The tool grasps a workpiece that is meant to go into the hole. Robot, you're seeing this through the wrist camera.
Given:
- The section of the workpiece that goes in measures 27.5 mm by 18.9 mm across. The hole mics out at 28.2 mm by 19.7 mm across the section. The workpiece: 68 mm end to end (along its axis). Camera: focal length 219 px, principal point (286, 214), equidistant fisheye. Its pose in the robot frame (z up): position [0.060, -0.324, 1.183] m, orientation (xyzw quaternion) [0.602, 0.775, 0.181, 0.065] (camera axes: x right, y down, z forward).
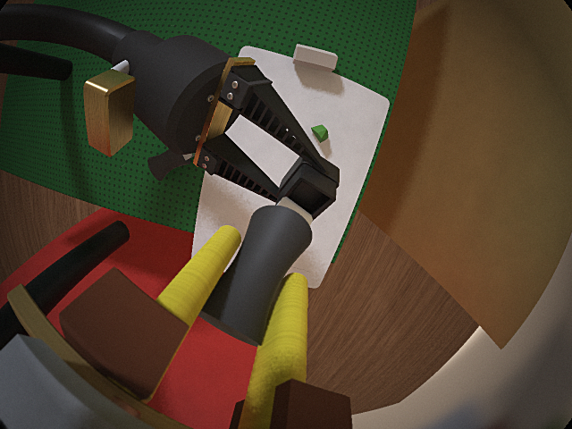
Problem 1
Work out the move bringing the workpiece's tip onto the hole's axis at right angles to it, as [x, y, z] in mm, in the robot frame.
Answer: [1.6, 7.0, 0.5]

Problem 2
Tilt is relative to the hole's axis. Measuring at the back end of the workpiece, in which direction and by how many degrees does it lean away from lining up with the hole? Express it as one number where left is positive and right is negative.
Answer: +11.4°

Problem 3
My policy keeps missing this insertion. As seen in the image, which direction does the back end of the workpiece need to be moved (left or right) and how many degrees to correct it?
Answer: Right, 11.4 degrees

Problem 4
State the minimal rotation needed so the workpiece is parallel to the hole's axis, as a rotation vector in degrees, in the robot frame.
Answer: [-10, -3, 5]

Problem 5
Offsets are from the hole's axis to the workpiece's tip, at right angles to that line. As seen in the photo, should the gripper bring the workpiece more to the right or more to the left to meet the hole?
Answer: It should bring it more to the right.

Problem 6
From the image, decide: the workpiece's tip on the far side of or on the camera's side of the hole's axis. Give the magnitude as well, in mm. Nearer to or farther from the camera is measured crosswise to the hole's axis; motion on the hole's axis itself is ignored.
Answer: 2.3 mm to the camera's side

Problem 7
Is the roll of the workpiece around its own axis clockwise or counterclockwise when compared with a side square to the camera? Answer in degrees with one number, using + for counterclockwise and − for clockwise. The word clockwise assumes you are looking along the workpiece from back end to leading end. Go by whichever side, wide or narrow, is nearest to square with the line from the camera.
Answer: -9.7
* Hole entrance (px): (303, 204)
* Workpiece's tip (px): (288, 216)
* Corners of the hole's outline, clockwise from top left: (302, 182), (330, 199), (304, 223), (278, 209)
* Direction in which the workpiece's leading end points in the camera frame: [0.40, -0.67, 0.62]
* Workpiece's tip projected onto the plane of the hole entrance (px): (293, 199)
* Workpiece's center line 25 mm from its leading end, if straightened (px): (278, 253)
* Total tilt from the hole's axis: 11.4 degrees
